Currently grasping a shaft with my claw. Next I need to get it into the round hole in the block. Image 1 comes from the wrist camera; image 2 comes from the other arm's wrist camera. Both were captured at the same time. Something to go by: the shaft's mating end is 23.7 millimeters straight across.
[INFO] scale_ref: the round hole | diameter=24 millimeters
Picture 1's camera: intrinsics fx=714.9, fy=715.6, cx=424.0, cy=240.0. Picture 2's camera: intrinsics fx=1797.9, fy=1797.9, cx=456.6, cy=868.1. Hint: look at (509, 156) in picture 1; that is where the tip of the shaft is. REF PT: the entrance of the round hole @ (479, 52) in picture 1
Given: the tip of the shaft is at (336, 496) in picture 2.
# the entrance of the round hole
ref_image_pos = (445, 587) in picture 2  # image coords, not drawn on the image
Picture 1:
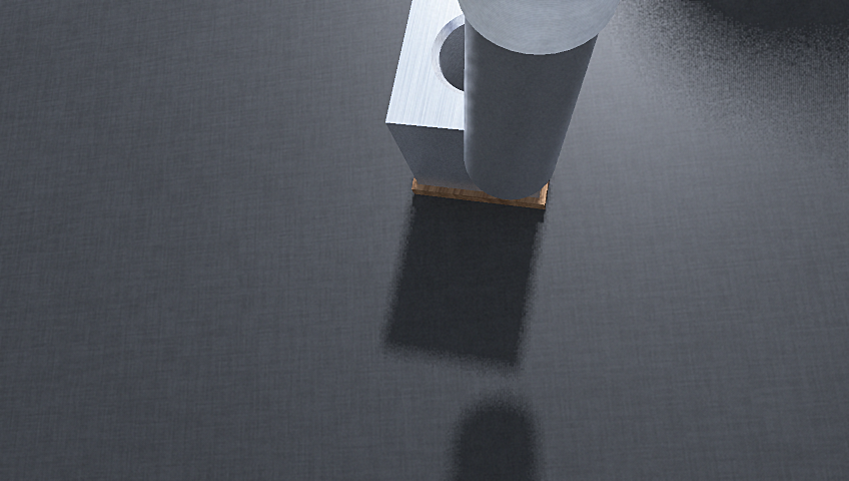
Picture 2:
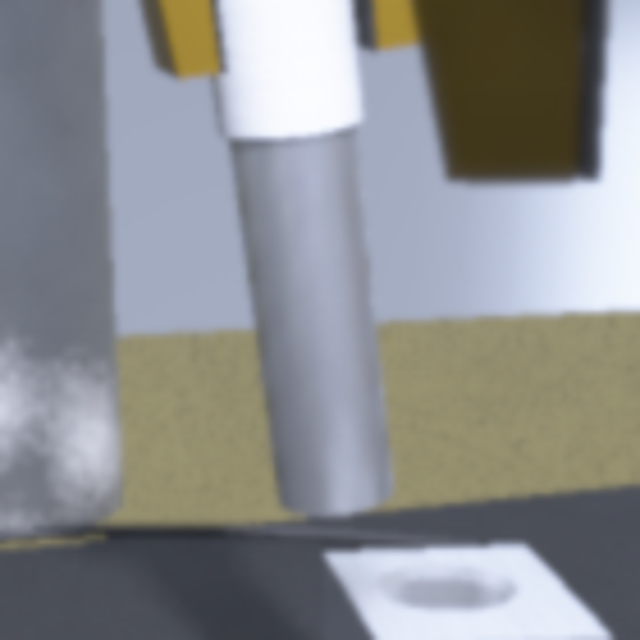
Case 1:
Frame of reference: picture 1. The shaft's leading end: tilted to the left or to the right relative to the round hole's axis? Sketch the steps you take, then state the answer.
Leading end at (509, 156)
50 mm back along its center line: (526, 51)
If it were straight, that would be at (491, 52)
The difference has a component of 35.3 px to the right
At about 5.31 px/mm, that's 35.3 / 5.31 = 6.6 mm
Its rear end leans asin(6.6 / 50) = 8° that way, so its leading end points to the left
So: Left
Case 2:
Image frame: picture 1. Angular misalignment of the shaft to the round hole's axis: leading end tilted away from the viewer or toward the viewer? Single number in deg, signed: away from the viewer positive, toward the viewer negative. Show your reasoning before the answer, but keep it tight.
Leading end at (509, 156)
50 mm back along its center line: (526, 51)
If it were straight, that would be at (491, 52)
The difference has a component of 5.5 px toward the viewer
At about 4.59 px/mm, that's 5.5 / 4.59 = 1.2 mm
Its rear end leans asin(1.2 / 50) = 1° that way, so its leading end points away from the viewer
So: 1
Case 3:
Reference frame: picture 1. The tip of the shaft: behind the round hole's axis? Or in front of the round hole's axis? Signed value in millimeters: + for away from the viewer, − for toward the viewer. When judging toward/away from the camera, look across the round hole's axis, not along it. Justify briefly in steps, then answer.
Picture 1: leading end at (509, 156), round hole at (479, 52)
Picture 2: leading end at (336, 496), round hole at (445, 587)
Let g be the gap along the axis, d the offset away from picture 1's camera, and s the offset to the right in picture 1
s ≈ 2.6 mm
In picture 1 it looks -27.1 mm out along the axis: 0.53 g + 0.85 d - 0.01 s = -27.1
In picture 2 it looks 17.5 mm out along the axis: 0.95 g - 0.26 d - 0.17 s = 17.5
Solving: g = 8.7 mm, d = -37.3 mm
So: -37.3
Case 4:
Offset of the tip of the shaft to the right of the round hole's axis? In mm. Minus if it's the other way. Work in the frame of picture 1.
2.6
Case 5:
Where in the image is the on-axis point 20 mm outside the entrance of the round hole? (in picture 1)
(470, 10)
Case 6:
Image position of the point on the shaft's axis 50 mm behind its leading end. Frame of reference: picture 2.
(305, 242)
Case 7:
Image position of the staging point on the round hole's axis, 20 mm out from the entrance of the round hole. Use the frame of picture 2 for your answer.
(449, 484)
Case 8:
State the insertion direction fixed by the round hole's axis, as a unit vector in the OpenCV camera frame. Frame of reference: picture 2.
[-0.04, 0.89, 0.45]
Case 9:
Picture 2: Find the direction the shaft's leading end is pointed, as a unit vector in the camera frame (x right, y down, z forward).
[0.08, 0.86, 0.50]
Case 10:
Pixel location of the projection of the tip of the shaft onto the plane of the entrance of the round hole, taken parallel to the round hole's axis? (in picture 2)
(335, 538)
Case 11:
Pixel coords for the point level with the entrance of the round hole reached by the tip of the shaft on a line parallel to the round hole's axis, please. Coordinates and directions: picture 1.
(512, 169)
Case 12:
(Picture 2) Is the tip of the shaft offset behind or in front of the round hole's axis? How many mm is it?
Behind, 30.4 mm
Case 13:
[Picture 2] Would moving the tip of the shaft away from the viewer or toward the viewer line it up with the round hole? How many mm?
Toward, 30.4 mm
